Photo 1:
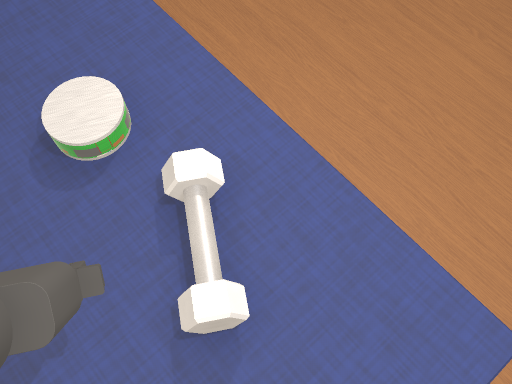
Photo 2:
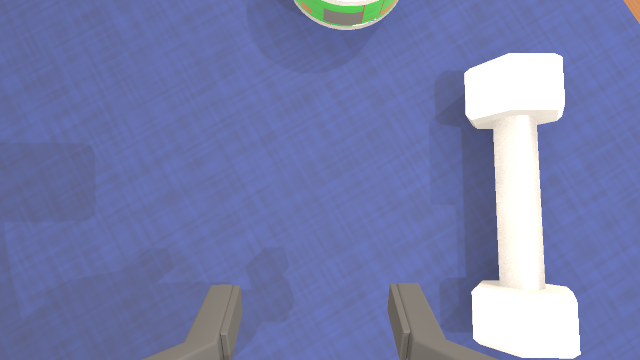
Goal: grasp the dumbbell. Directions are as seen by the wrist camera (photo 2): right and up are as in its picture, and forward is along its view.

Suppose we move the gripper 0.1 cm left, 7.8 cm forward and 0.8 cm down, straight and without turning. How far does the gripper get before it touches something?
All the way
